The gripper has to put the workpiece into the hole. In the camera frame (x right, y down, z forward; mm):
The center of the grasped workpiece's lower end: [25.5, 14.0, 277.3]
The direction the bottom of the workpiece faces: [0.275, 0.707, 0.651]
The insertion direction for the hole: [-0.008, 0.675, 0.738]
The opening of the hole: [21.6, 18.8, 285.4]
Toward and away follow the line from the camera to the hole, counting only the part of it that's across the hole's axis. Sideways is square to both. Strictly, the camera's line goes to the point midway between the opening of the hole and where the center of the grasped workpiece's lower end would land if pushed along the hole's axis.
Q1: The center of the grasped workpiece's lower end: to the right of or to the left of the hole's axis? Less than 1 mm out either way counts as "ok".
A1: right
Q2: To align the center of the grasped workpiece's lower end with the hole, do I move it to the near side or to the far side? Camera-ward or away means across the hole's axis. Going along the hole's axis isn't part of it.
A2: far side
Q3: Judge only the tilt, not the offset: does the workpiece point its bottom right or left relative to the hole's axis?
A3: right
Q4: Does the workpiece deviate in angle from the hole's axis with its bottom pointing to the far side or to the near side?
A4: near side
